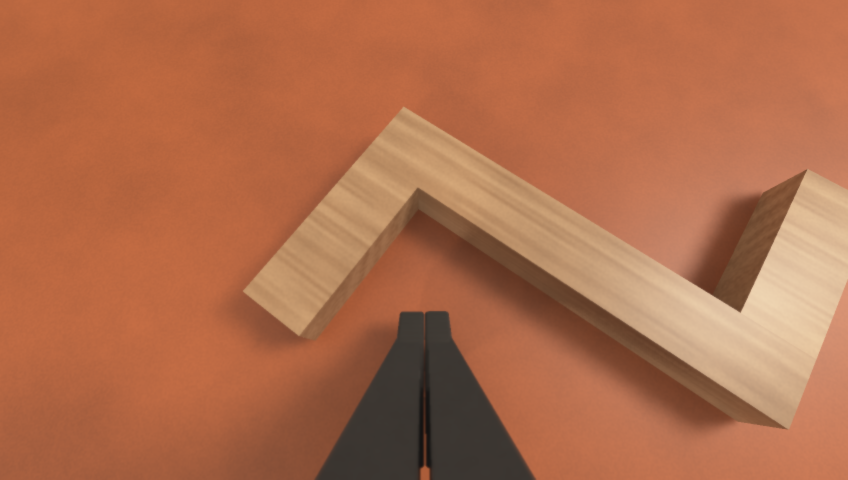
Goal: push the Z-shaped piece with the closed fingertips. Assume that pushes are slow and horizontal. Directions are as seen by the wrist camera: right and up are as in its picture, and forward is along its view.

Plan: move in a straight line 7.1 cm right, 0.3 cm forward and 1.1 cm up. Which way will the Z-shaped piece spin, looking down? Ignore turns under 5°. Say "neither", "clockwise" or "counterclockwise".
counterclockwise
